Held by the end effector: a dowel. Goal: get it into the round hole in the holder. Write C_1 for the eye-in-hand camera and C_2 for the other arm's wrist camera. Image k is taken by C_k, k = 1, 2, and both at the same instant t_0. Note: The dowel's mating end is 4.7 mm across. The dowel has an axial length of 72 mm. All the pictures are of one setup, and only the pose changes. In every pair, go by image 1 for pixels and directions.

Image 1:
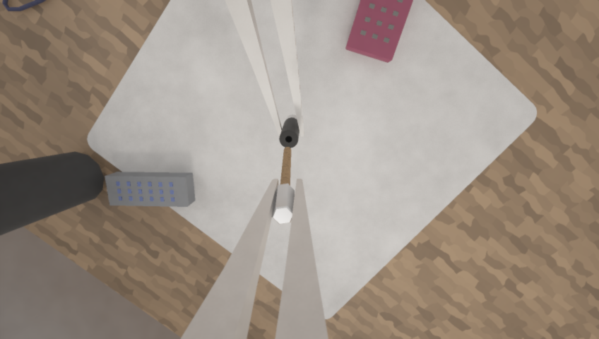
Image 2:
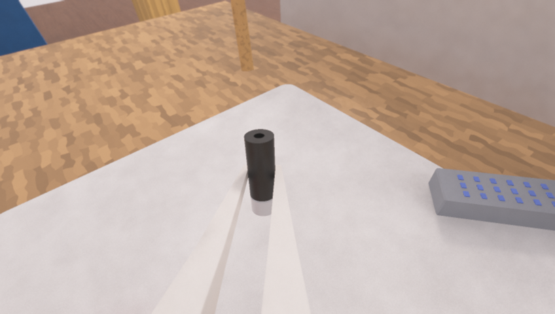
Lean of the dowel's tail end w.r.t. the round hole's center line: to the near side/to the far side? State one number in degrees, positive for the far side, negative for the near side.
-2

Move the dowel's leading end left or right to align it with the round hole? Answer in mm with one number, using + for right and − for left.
-1

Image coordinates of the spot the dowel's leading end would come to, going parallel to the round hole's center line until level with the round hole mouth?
(291, 135)

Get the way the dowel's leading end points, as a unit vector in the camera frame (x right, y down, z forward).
[-0.03, -0.42, 0.91]

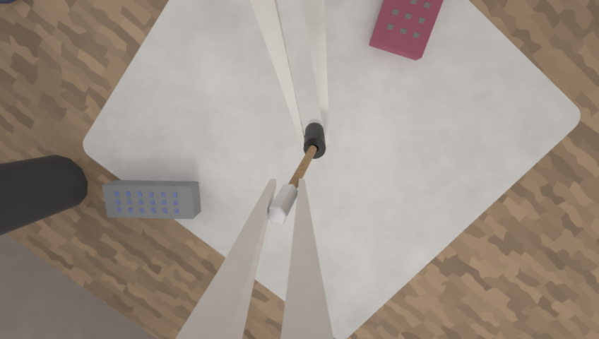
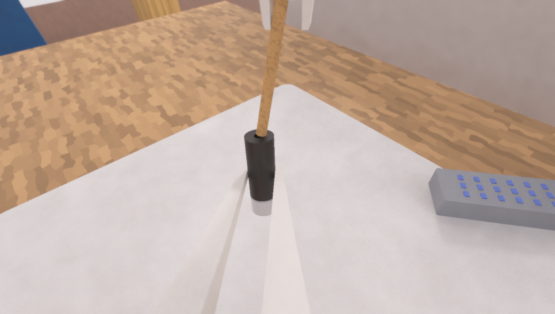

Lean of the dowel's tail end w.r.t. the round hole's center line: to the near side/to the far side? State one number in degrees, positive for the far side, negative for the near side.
0

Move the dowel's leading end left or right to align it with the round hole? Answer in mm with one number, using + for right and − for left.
1

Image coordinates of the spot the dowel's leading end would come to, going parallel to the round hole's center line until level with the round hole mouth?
(312, 148)

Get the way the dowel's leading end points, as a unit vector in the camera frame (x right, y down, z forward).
[0.22, -0.43, 0.87]

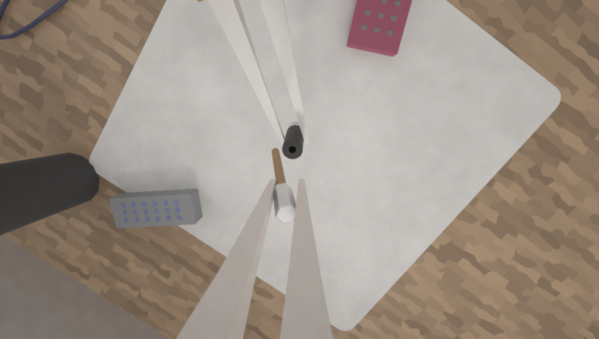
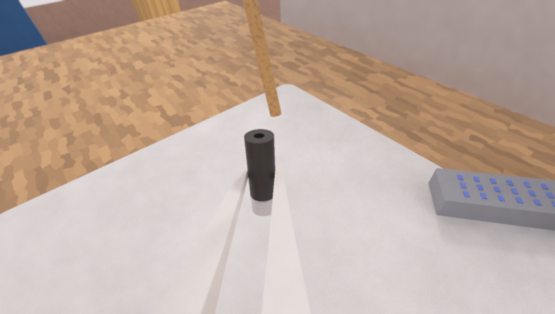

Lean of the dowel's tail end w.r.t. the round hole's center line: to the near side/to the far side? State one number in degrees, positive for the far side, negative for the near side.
-4

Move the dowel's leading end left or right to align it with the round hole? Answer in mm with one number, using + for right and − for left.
10

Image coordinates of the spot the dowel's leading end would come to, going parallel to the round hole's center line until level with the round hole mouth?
(277, 144)

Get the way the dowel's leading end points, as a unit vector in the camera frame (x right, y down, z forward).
[-0.15, -0.40, 0.90]

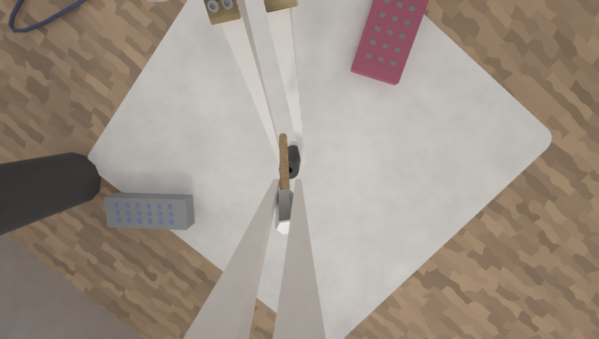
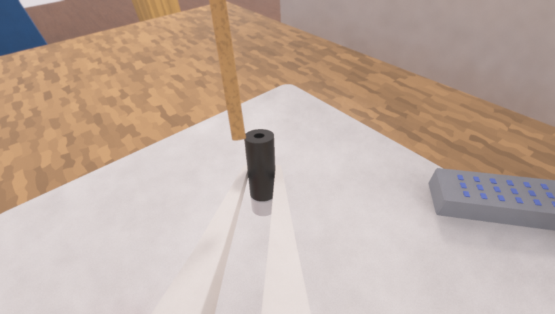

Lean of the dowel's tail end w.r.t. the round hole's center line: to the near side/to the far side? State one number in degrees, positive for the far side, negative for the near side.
10

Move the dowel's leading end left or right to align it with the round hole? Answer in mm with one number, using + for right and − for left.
10

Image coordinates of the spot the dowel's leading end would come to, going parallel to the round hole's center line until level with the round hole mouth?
(285, 130)

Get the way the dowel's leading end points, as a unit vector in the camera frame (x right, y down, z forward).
[-0.07, -0.60, 0.80]

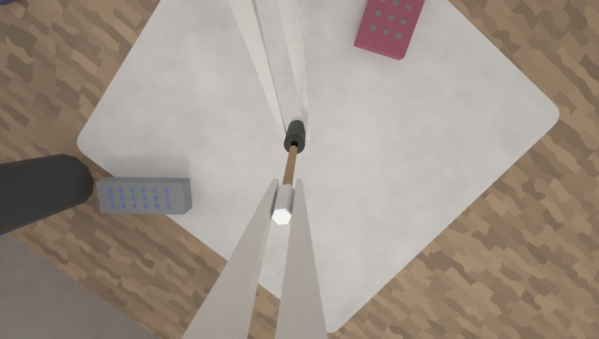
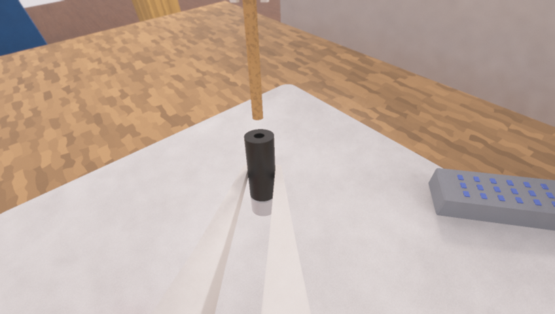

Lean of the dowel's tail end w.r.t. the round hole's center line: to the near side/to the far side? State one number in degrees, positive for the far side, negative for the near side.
0

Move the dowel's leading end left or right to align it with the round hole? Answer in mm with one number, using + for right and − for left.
0

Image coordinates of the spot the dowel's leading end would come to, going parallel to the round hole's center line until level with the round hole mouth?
(294, 144)

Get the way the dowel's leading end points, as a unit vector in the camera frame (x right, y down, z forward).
[0.03, -0.43, 0.90]

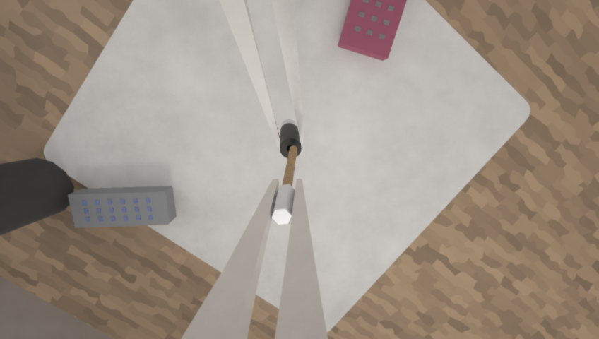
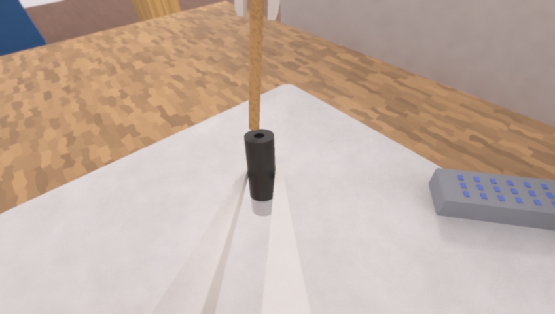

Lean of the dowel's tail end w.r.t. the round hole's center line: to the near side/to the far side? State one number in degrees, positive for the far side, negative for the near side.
-1

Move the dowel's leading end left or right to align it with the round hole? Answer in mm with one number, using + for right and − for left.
-2

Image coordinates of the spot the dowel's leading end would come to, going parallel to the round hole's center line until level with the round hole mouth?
(293, 146)

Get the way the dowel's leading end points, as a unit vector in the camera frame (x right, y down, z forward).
[0.03, -0.43, 0.90]
